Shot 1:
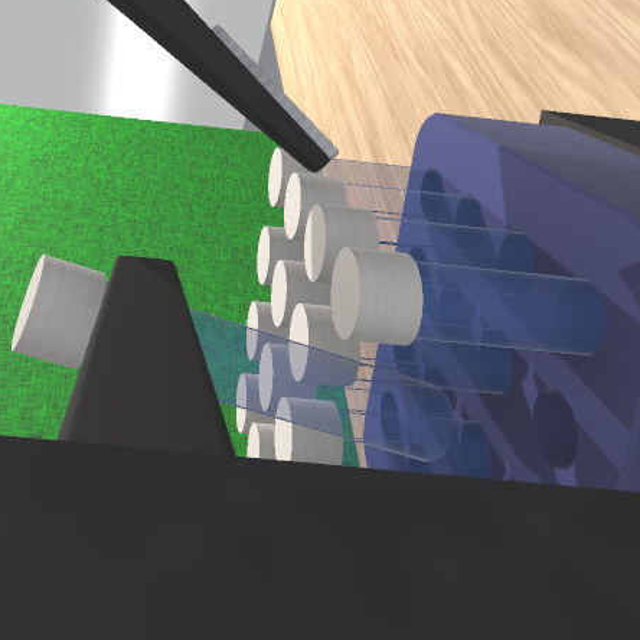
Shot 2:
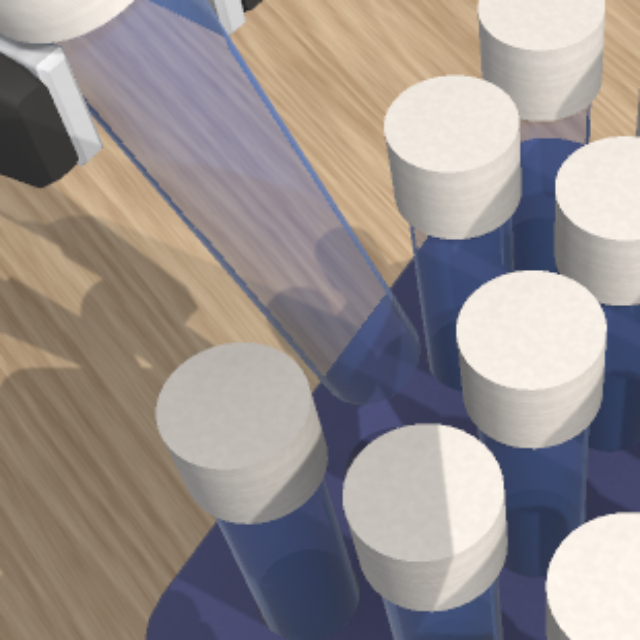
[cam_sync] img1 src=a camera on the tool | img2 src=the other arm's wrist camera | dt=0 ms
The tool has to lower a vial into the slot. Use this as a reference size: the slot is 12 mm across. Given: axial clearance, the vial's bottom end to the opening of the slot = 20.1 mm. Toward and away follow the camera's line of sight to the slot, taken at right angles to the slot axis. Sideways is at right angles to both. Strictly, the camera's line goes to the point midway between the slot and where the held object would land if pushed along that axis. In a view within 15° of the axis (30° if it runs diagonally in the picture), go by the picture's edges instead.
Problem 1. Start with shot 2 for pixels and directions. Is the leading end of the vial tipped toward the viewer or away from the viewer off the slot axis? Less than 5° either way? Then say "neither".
away
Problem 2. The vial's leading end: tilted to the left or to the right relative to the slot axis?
right
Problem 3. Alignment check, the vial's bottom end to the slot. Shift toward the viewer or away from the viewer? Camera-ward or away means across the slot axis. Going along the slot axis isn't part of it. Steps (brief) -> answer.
Shot 2: leading end at [372, 359], slot at [394, 468]
Shot 1: leading end at [432, 423], slot at [554, 428]
Let g be the gap along the axis, d the offset away from shot 2's camera, and s the offset to the right in shot 2
s ≈ 0.0 mm
In shot 2 it looks 11.9 mm out along the axis: 0.55 g + 0.83 d = 11.9
In shot 1 it looks 17.2 mm out along the axis: 0.85 g - 0.07 d + 0.51 s = 17.2
Solving: g = 20.3 mm, d = 0.9 mm
=> toward
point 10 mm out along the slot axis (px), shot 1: [493, 422]
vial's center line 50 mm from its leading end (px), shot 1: [139, 335]
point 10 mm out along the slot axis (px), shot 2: [384, 420]
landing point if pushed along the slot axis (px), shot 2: [393, 461]
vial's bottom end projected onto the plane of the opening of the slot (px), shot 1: [555, 434]
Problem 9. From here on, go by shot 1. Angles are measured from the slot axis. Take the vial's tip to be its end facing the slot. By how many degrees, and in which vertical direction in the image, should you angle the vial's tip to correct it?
10° up
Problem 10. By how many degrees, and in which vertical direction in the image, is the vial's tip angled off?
10° down
